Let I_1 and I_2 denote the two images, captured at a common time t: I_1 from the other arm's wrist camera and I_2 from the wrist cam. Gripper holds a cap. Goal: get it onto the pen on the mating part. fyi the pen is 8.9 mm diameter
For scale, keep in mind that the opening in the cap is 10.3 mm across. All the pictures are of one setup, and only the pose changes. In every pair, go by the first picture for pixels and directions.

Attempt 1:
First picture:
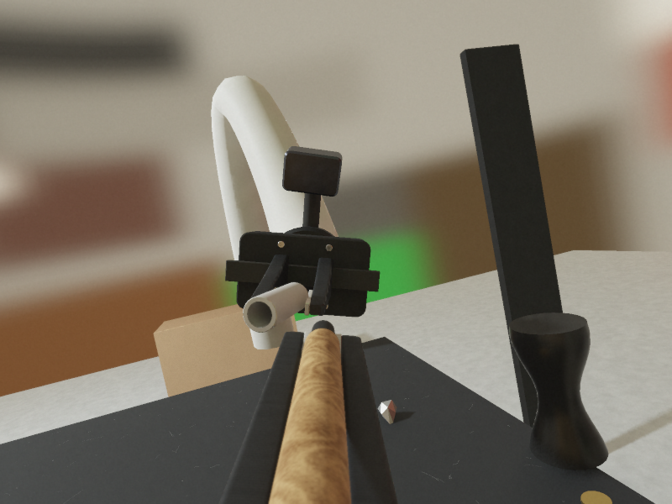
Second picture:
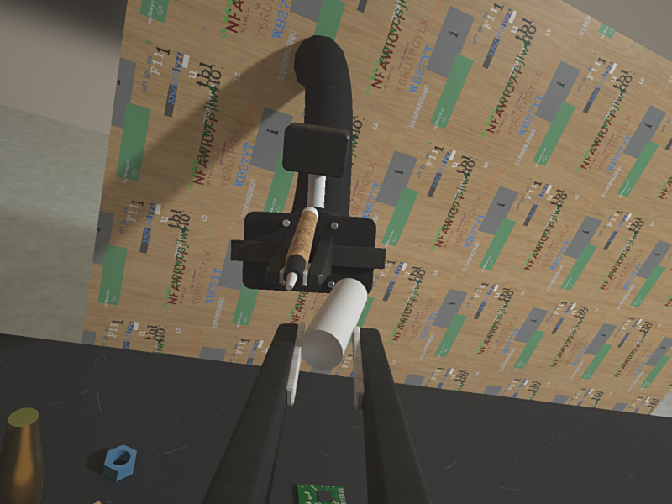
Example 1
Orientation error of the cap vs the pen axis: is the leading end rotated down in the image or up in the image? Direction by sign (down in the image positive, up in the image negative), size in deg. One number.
-0.6
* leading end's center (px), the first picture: [259, 314]
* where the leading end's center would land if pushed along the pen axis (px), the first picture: [257, 317]

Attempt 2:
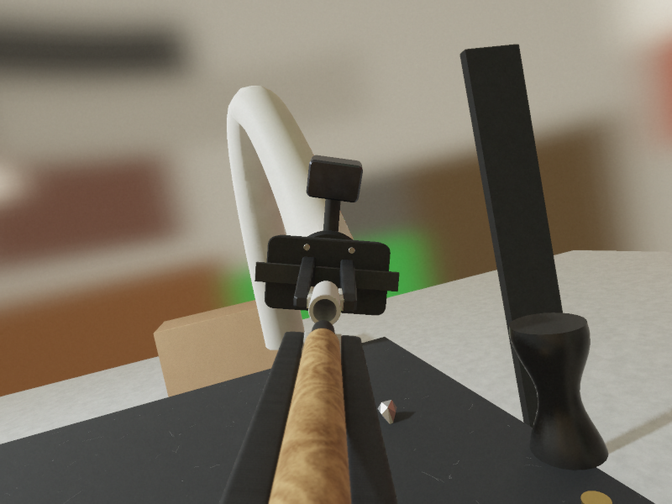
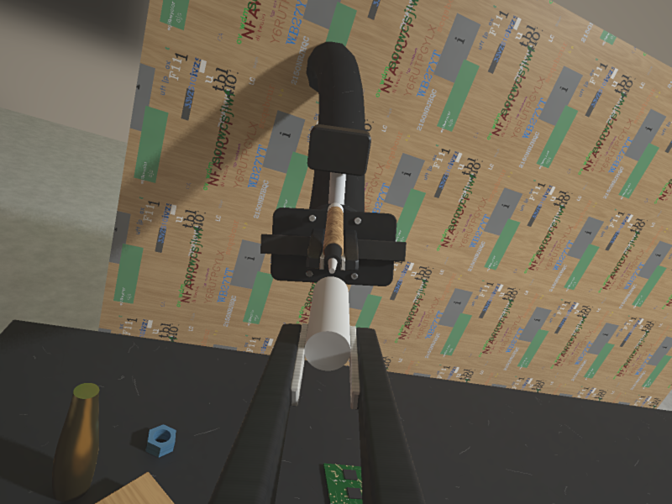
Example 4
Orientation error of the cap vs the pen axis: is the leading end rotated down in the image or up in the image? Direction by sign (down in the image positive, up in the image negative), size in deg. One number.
0.0
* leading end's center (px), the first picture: [324, 310]
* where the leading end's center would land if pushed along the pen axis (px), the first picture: [323, 323]

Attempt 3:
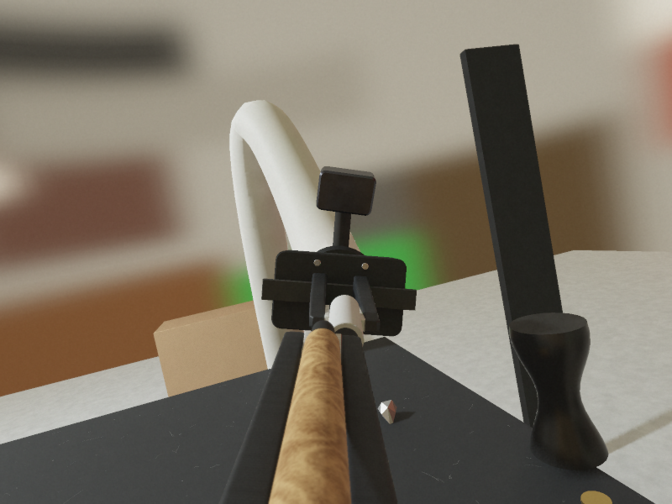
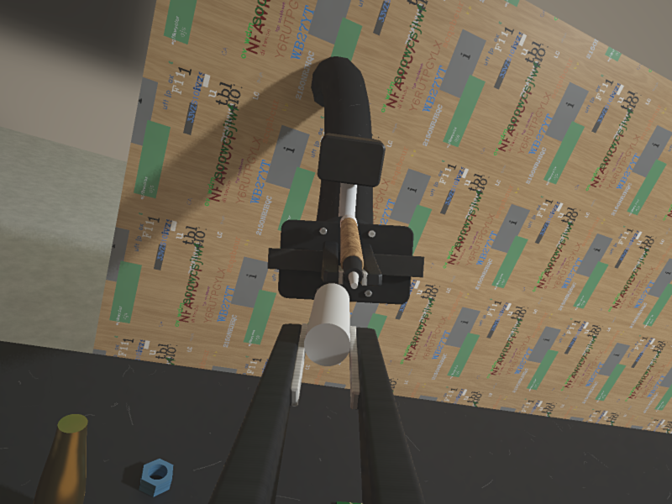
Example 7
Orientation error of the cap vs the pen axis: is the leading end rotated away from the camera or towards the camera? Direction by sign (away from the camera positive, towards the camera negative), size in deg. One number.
4.4
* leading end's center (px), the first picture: [345, 340]
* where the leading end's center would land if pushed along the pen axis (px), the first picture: [345, 341]

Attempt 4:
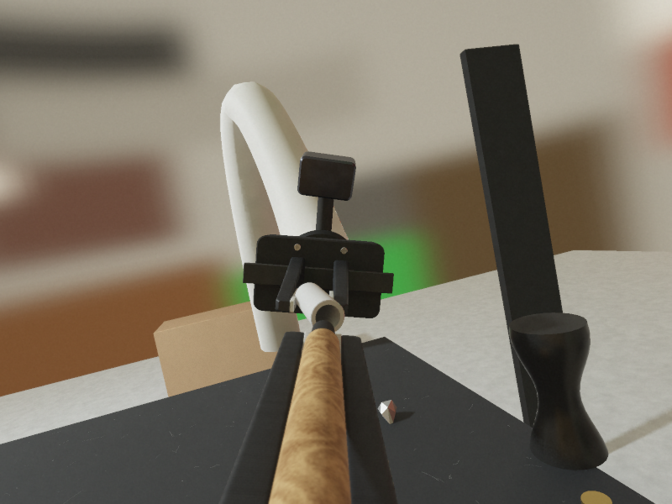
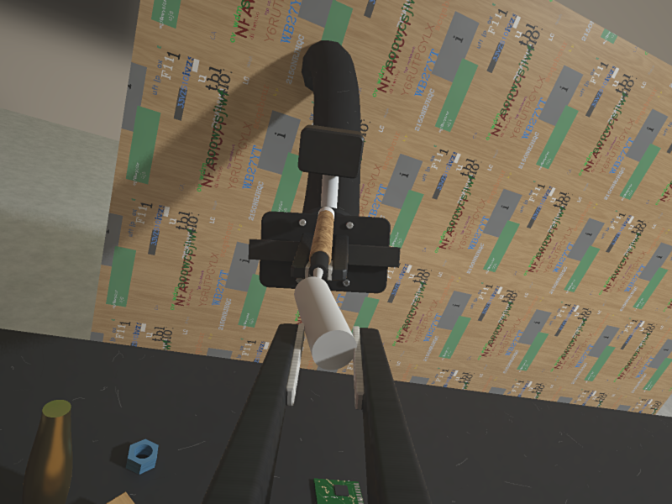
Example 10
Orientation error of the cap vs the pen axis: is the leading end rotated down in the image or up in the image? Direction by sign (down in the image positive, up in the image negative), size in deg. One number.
1.5
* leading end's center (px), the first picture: [327, 317]
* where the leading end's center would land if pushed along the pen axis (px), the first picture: [327, 324]
